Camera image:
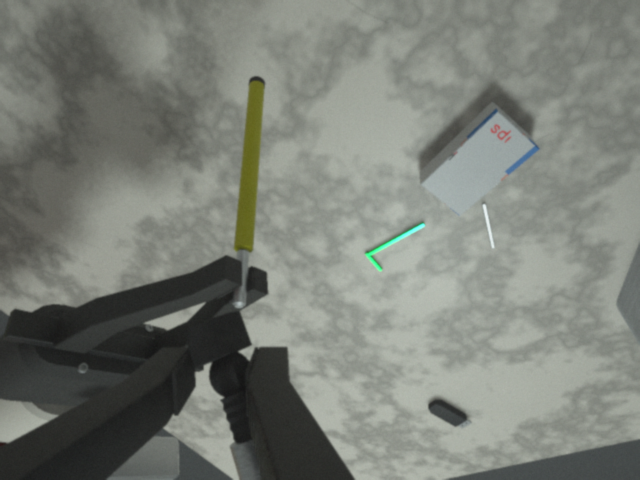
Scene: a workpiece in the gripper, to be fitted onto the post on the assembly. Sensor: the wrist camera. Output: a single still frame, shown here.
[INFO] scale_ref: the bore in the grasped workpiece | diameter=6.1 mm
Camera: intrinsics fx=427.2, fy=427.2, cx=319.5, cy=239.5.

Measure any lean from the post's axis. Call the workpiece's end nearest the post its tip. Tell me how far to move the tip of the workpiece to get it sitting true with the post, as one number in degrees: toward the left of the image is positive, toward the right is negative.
-24°
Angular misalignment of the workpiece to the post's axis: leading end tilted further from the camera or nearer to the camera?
nearer
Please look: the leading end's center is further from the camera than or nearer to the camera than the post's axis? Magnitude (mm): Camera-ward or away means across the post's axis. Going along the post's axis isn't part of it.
55 mm nearer
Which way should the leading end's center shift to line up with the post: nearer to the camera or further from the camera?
further
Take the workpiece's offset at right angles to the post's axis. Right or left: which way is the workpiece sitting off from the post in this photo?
left
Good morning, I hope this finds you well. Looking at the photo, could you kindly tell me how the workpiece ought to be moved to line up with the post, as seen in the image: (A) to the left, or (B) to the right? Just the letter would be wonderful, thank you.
B
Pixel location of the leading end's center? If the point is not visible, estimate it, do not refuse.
[212, 321]
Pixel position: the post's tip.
[238, 306]
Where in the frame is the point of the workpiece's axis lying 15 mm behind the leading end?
[229, 371]
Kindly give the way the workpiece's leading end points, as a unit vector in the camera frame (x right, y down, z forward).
[-0.38, -0.90, 0.20]
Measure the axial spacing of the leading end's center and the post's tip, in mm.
23
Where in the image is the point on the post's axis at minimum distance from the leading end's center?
[234, 361]
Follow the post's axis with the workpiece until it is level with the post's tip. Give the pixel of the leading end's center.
[220, 250]
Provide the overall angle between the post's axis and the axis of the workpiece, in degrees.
26
